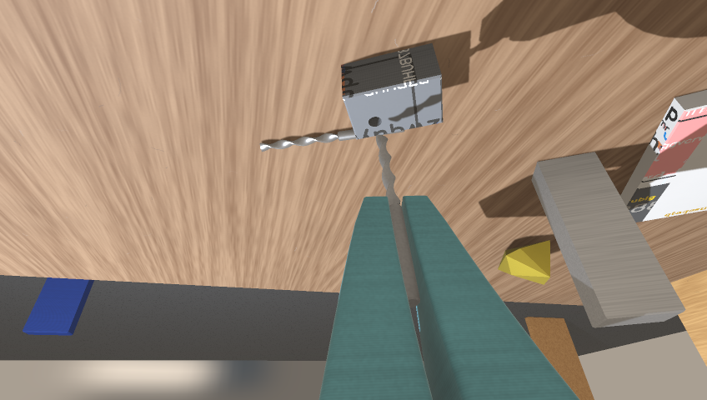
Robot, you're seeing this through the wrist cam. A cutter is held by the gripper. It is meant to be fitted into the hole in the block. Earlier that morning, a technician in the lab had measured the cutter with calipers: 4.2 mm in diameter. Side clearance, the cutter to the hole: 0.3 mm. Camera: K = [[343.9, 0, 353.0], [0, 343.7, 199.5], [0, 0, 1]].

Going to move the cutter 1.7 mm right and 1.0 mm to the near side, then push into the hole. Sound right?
Not yet. That move goes the wrong way. Tilt the cutter's rear end 13 degrees to the far side, pivoting on its leading end. Move the cutter 1.7 mm left and 1.0 mm to the near side. Then slide it straight in.
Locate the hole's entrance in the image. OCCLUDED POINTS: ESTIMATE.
(375,121)
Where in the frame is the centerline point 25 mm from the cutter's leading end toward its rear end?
(389,183)
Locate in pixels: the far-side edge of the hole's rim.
(375,126)
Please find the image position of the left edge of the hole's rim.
(368,122)
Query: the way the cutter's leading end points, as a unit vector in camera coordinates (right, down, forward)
[-0.04, -0.68, 0.73]
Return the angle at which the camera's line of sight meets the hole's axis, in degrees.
44
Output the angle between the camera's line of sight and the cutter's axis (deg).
33
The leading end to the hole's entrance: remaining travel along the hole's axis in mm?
7.1 mm
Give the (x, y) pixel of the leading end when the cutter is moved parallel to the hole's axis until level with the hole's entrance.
(379,123)
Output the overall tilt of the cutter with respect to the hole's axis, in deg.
13
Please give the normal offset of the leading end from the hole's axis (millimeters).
1.9
